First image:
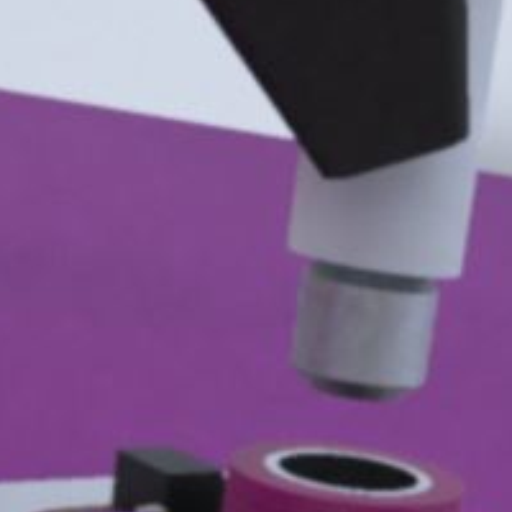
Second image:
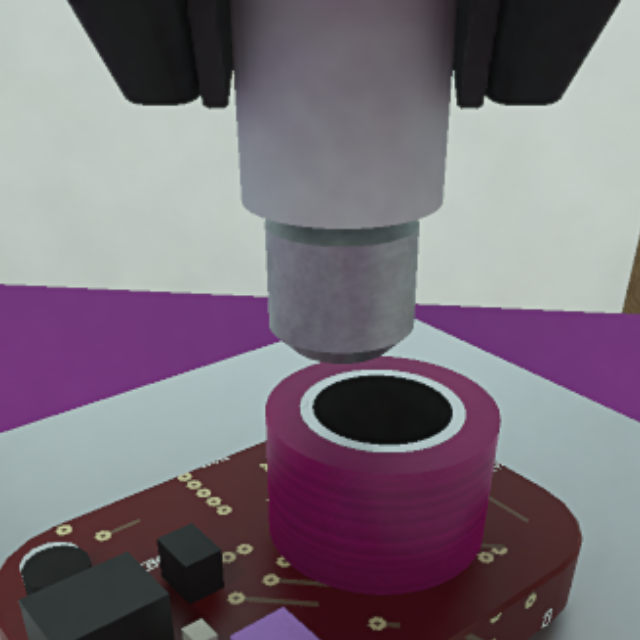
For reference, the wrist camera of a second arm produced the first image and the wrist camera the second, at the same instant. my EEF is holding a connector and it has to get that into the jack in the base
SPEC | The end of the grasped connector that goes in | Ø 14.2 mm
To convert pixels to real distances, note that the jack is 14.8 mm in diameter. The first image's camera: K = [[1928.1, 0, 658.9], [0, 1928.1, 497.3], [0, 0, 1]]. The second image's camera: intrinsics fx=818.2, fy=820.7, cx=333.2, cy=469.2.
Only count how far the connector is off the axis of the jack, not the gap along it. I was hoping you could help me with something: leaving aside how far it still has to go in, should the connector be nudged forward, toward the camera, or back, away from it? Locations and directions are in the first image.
forward
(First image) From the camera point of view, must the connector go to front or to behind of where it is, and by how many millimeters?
To front, 4.5 mm
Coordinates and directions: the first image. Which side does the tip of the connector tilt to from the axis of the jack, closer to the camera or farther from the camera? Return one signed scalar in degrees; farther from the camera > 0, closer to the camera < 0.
-1
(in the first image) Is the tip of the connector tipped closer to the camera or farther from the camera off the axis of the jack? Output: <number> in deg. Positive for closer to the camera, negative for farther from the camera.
1
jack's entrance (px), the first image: (348, 472)
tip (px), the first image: (354, 390)
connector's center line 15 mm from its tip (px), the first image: (375, 250)
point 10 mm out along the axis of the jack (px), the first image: (361, 379)
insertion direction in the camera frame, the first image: [-0.17, 0.96, 0.23]
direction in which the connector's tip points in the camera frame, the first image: [-0.18, 0.96, 0.21]
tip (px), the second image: (341, 341)
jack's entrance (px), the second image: (382, 408)
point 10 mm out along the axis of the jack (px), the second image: (387, 319)
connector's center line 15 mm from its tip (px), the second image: (342, 186)
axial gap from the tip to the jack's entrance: 7.8 mm
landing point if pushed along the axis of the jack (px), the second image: (339, 409)
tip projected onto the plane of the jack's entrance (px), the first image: (344, 461)
